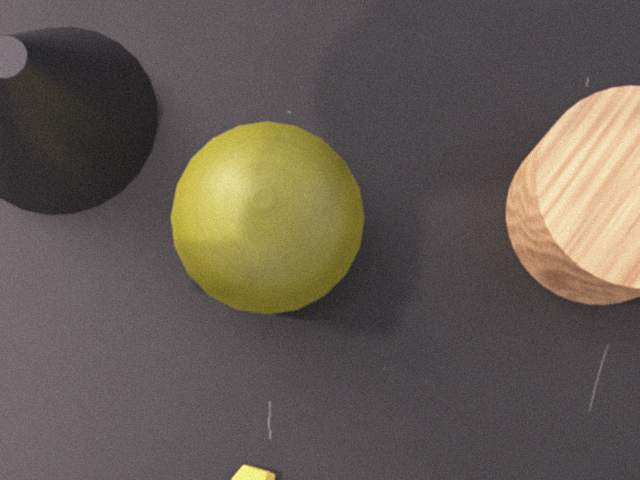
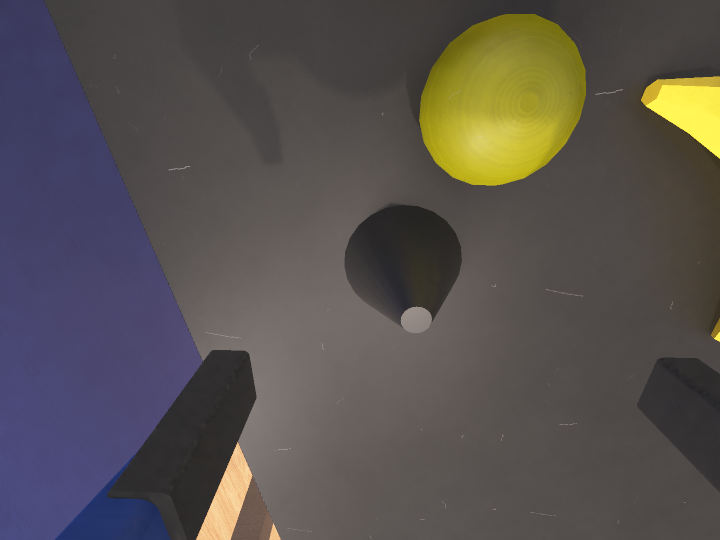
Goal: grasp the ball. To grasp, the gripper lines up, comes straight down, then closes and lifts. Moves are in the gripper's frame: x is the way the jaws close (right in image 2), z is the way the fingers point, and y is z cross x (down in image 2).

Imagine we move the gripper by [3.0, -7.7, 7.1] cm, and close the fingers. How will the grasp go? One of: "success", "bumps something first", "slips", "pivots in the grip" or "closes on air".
success

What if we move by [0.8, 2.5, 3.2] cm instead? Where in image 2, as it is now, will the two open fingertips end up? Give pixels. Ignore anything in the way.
[311, 367] and [577, 372]

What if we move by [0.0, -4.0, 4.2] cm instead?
[279, 193] and [586, 194]
